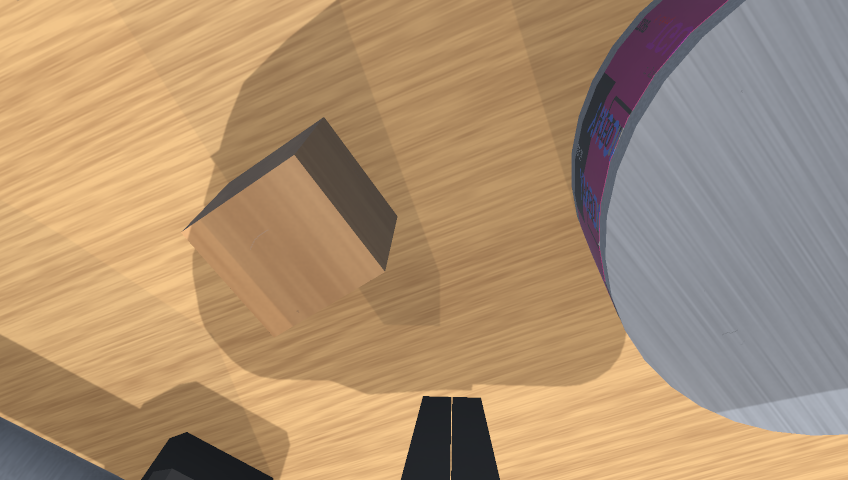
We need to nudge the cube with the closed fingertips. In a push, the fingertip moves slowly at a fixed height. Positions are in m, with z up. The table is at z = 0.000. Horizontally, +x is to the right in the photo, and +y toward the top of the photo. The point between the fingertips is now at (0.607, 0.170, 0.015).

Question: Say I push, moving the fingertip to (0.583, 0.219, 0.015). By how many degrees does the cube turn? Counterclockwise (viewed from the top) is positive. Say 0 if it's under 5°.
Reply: 36
